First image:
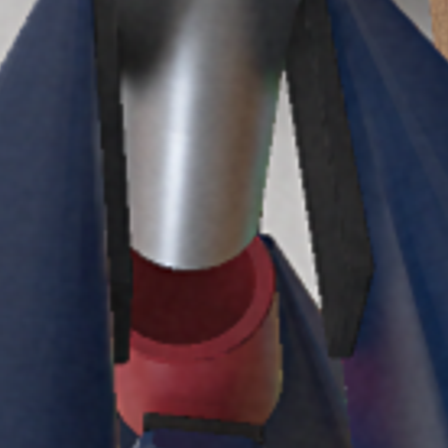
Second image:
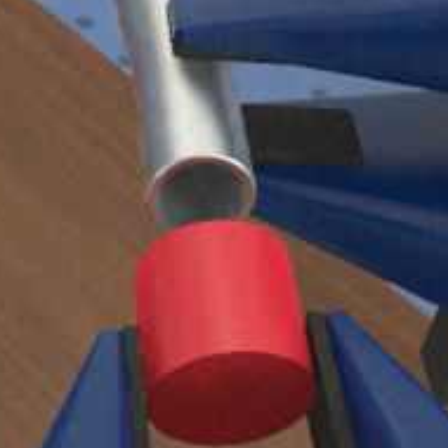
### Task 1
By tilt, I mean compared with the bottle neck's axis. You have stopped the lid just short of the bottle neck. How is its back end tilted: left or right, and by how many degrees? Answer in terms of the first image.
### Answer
Right, 7°
